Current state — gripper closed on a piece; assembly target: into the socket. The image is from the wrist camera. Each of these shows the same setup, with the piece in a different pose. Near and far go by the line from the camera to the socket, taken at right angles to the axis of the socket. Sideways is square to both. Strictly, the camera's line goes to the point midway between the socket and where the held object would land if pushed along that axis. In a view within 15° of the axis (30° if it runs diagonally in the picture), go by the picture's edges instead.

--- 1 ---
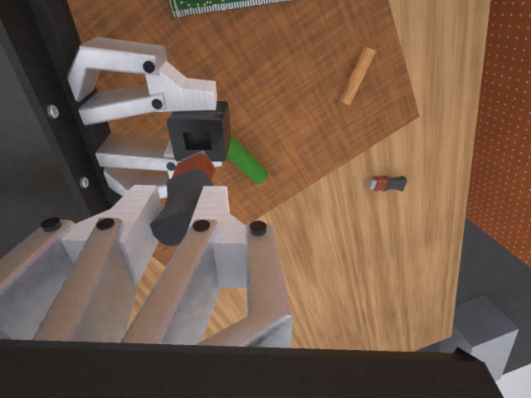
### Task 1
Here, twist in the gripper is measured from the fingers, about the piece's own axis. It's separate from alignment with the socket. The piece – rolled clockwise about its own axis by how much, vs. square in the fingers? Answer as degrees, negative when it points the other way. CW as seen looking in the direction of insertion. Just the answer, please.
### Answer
-24.4

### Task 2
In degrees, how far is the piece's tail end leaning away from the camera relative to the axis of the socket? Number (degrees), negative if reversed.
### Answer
1.4

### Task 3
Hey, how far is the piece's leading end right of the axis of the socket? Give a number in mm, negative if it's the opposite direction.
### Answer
3.2

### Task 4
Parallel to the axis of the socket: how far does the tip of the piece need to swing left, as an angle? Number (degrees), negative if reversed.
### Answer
-2.4

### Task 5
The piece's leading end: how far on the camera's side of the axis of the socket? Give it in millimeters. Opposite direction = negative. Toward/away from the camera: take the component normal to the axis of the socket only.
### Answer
-3.4

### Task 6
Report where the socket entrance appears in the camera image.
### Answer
(197, 141)

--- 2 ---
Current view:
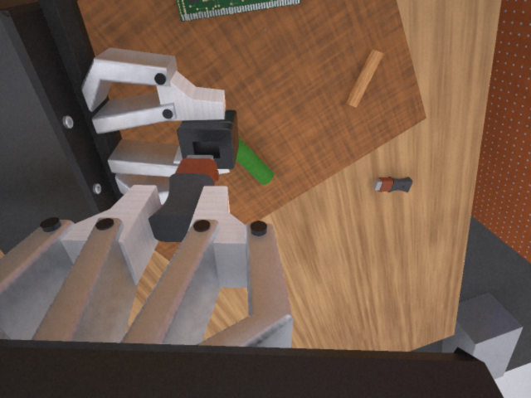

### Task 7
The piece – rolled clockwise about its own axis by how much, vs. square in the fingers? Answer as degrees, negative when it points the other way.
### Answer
0.0

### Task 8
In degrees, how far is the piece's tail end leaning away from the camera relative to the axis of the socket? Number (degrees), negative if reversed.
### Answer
0.0

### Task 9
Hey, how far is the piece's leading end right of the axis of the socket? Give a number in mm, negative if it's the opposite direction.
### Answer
0.0

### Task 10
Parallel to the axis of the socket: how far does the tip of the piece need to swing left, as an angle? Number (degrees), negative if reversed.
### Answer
0.1

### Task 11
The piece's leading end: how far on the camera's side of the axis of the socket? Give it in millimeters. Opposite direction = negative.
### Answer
0.0

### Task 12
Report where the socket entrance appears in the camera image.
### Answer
(206, 150)

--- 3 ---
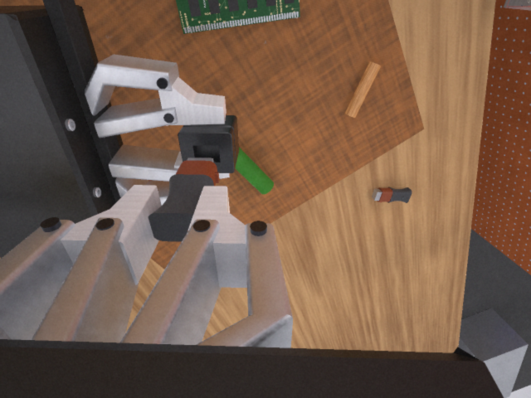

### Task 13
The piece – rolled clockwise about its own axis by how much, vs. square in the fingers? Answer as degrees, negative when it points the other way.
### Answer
0.0

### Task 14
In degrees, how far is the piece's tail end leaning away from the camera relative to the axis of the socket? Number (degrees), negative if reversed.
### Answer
0.0

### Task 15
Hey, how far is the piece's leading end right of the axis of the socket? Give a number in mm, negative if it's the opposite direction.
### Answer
0.0

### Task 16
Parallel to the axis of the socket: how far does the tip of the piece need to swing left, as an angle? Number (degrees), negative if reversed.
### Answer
0.0

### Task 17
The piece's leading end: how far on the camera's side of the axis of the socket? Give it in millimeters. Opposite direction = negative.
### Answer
0.0

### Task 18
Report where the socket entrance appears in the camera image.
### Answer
(206, 154)

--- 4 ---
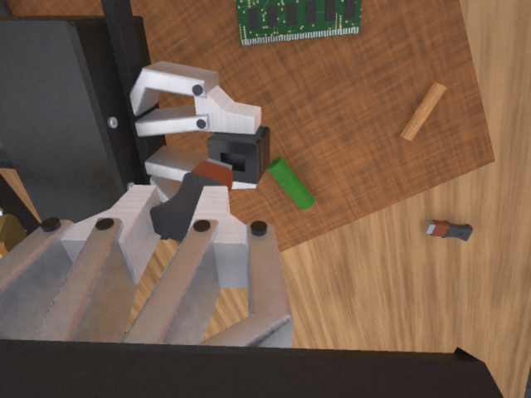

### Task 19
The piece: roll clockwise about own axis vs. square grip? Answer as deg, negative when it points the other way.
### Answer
12.3

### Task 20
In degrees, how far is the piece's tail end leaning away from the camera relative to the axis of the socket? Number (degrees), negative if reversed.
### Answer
-1.3

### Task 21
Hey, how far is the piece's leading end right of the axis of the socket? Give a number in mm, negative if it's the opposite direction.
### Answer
-2.6

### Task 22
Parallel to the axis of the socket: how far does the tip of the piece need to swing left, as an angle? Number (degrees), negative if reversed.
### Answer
-1.4

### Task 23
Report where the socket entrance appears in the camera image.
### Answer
(232, 162)

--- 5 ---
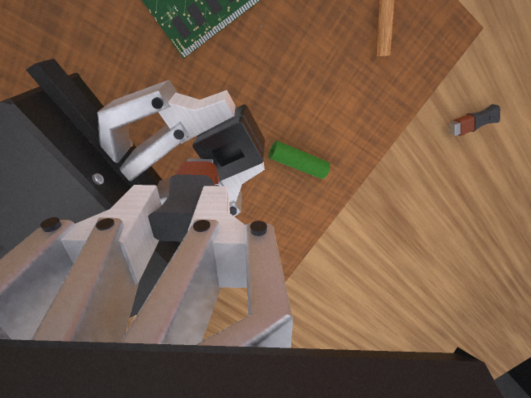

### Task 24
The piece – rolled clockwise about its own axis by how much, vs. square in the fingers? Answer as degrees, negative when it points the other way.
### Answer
0.0

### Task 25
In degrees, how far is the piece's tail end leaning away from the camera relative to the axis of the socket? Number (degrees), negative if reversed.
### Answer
-0.9

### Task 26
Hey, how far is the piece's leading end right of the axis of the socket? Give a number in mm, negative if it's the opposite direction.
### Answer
-8.8

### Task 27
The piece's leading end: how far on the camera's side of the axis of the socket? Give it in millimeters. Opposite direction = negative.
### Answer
-9.5

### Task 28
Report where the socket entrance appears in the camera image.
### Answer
(228, 153)
